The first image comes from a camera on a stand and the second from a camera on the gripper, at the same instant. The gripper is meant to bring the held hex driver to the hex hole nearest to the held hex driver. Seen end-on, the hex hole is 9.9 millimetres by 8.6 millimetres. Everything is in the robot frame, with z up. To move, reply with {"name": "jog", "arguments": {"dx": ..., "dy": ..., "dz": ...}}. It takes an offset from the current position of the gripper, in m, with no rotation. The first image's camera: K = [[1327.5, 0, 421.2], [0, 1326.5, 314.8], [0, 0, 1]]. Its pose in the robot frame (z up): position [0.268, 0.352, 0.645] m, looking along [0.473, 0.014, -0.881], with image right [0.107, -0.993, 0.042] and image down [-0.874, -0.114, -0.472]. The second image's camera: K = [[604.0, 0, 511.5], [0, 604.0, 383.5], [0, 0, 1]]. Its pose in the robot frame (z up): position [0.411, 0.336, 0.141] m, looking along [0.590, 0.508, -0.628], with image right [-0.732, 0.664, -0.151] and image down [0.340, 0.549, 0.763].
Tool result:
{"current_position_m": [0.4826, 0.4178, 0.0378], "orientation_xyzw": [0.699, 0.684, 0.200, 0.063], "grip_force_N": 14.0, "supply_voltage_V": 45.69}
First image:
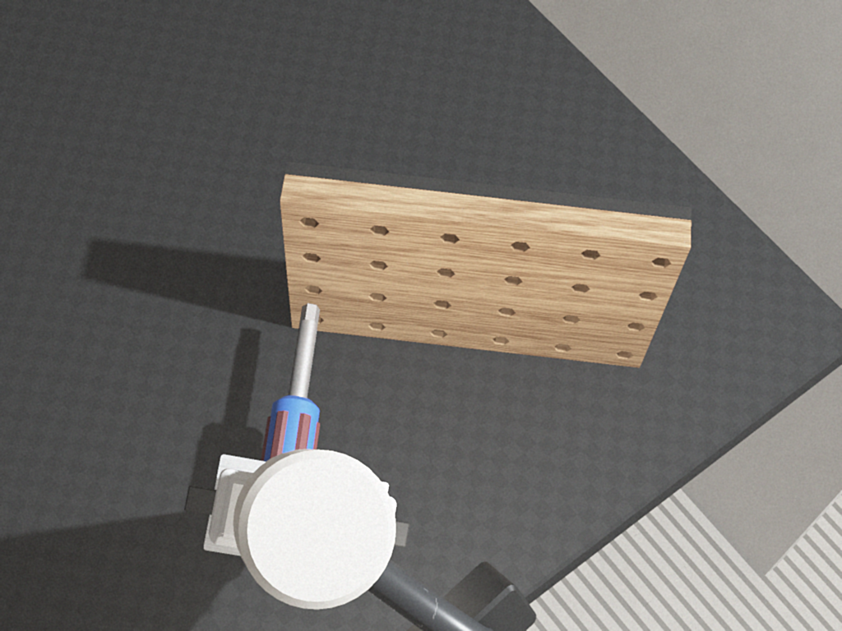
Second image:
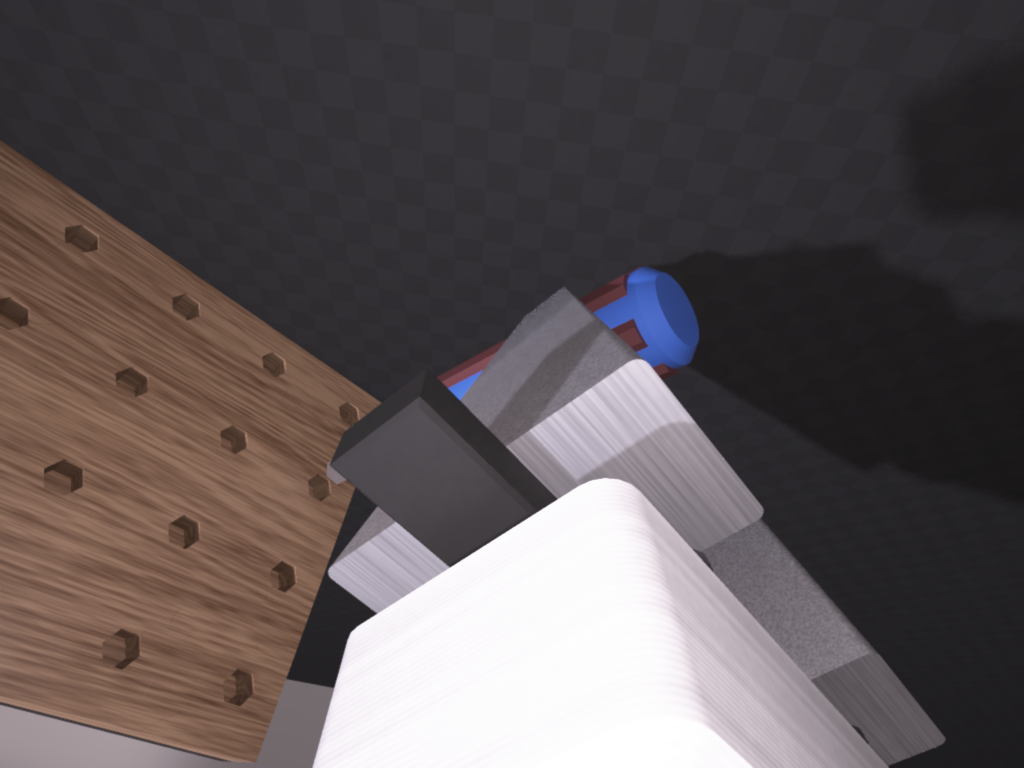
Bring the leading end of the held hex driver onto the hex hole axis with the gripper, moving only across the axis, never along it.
{"name": "jog", "arguments": {"dx": 0.0000, "dy": -0.0001, "dz": 0.0041}}
